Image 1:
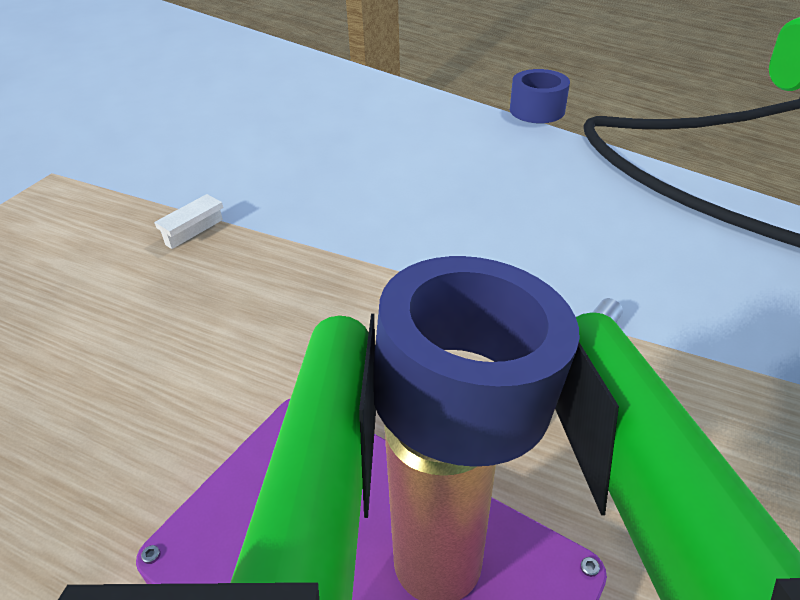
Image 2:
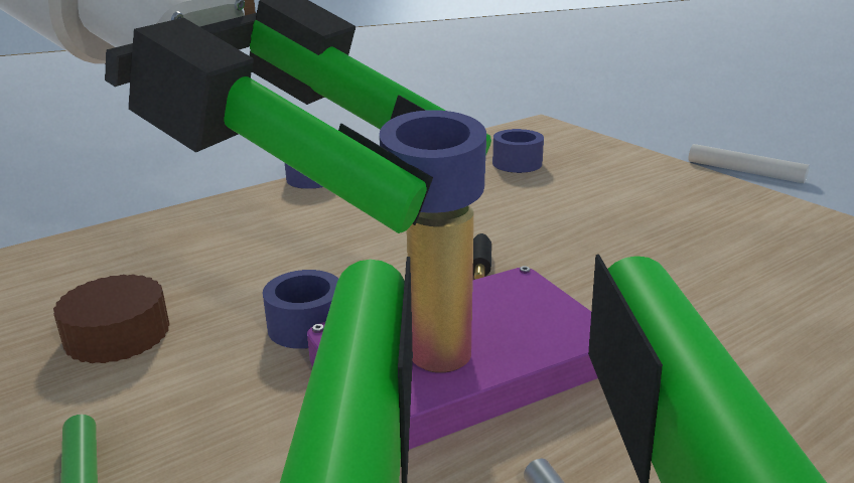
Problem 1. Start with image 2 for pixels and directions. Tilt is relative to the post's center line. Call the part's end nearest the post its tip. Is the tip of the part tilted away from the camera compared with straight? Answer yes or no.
yes

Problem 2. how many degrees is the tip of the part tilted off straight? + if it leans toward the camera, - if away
-8°

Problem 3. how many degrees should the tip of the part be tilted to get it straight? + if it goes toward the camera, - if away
+8°

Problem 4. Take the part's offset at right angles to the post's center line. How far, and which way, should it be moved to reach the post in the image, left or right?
2.4 mm right

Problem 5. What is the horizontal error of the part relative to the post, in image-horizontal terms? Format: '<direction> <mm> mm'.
left 2.4 mm

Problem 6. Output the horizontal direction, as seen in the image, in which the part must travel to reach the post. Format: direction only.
right

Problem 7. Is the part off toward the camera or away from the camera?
toward the camera

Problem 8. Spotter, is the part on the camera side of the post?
Yes

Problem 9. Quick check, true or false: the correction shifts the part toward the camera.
False
